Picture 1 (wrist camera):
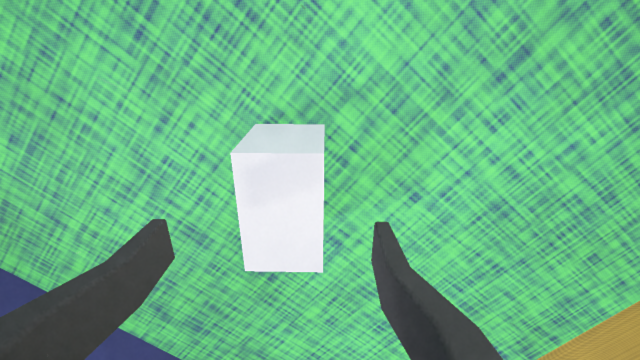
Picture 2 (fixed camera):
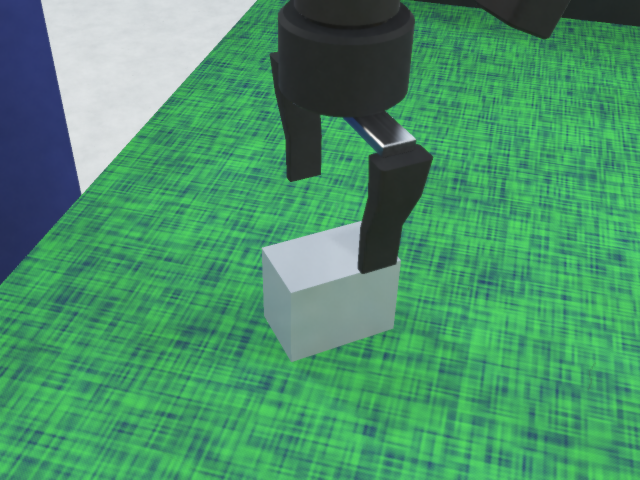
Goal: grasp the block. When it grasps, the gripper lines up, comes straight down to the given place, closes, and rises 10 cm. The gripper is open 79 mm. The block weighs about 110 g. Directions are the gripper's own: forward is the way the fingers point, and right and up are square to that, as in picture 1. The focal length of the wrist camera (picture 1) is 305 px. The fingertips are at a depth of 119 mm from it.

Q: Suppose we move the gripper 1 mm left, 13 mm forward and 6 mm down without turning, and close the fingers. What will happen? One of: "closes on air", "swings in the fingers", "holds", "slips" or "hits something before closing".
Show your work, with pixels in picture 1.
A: Open fingertips: [185, 233] and [364, 236]
Their height above the table: 60 mm
Way in: clear.
Between the pads: nothing. They close 10 mm short of it.
Answer: closes on air

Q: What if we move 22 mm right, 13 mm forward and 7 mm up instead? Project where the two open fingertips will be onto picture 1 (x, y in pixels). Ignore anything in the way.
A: [233, 207] and [422, 209]

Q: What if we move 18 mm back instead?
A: [146, 270] and [379, 274]
